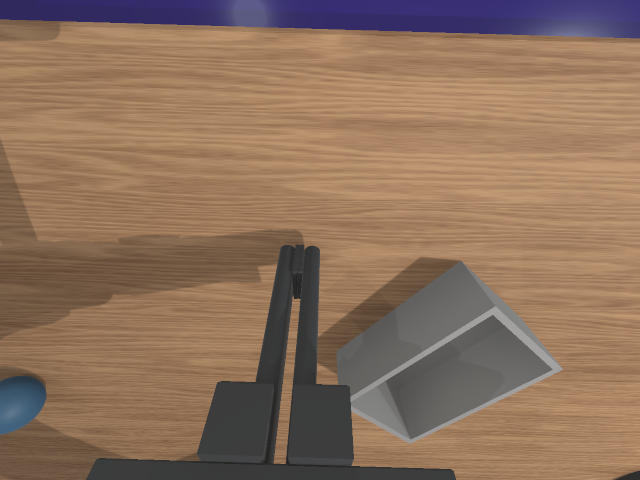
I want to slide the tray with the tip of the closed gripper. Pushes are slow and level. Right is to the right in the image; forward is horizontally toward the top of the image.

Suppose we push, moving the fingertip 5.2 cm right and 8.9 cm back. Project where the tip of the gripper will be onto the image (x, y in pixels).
(377, 363)

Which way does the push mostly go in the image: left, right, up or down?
down

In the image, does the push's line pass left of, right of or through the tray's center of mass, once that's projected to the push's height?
Left of it

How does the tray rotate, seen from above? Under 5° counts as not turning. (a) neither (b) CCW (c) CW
b
